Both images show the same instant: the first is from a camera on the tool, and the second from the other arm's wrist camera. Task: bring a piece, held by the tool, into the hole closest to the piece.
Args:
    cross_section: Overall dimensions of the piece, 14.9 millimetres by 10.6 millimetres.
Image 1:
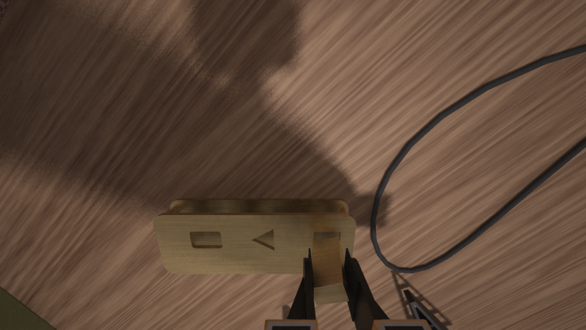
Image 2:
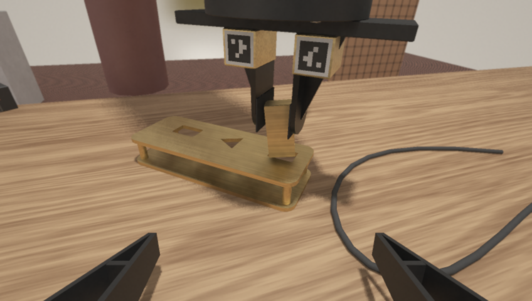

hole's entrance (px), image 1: (326, 240)
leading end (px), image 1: (327, 246)
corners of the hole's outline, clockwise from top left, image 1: (313, 231), (340, 231), (339, 247), (312, 247)
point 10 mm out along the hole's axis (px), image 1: (329, 252)
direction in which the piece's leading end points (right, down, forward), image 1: [0.14, -0.31, 0.94]
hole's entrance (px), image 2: (282, 154)
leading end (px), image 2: (282, 153)
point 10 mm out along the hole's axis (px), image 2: (283, 139)
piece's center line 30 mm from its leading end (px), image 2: (278, 103)
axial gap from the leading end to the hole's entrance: 2.3 mm
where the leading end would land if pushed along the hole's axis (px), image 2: (282, 156)
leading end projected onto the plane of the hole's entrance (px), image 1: (327, 243)

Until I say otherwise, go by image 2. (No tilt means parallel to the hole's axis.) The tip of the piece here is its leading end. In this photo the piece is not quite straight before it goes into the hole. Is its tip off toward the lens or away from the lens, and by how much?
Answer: Toward the lens, 3°

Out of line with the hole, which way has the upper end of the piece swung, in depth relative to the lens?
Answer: Away from the lens

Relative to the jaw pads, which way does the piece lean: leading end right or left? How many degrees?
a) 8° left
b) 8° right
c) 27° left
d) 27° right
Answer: b

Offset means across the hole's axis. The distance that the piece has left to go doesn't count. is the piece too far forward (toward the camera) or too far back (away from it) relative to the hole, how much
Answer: too far forward, 2.4 mm

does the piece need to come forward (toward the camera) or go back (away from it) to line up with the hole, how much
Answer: back, 2.4 mm

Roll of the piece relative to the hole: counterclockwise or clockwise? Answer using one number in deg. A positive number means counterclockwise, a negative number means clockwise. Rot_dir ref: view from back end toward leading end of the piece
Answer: +20

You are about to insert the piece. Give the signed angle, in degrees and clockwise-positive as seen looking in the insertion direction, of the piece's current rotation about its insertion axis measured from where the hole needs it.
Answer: -20°

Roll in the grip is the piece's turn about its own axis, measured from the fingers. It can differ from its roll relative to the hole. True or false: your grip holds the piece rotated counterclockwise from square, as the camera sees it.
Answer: True

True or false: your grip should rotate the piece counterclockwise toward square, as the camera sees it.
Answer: False

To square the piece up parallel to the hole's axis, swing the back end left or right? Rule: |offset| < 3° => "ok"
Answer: right

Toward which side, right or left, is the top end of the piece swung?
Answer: left
